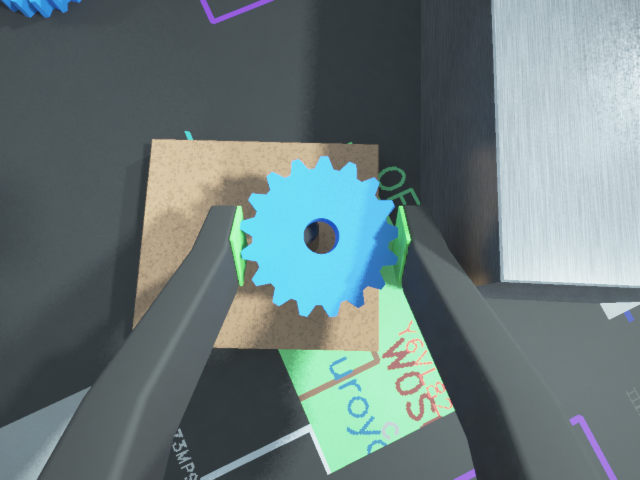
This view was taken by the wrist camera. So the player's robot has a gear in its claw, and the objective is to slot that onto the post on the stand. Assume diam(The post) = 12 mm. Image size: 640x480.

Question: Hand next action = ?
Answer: Swing the gear's upper end 4° left and 7° up in the image, pivoting on its leading end. Shift the gear 0.59 cm left and 0.45 cm up in the image. Then push it straight on.
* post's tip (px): (303, 228)
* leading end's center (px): (318, 238)
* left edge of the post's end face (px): (290, 228)
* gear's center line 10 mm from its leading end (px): (321, 236)
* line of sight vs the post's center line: 12°
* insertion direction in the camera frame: [0.00, 0.18, 0.98]
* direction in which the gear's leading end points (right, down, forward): [-0.08, 0.06, 1.00]
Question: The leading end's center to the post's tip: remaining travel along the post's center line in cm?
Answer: Hard to tell from nearly end-on: roughly 0.00 to 0.90 cm. A side view would settle it.
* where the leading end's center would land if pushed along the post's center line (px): (318, 240)
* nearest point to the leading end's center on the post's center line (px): (303, 226)
